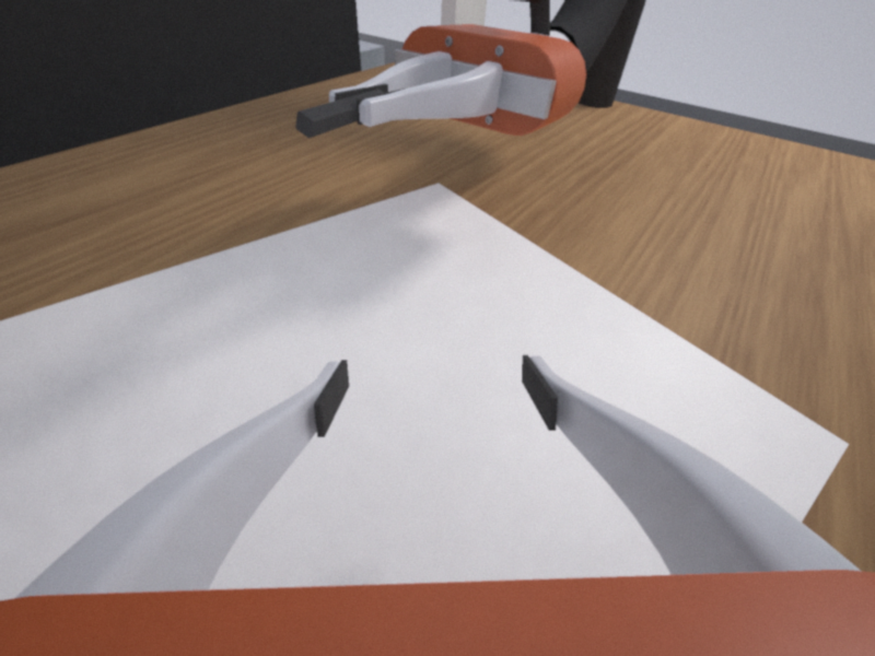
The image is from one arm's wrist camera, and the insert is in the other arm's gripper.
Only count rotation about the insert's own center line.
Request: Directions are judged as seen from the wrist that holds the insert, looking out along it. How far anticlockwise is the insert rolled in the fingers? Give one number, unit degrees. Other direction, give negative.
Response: +20

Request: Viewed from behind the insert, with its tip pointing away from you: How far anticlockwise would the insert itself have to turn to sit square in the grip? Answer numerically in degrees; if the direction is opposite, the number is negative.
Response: -20
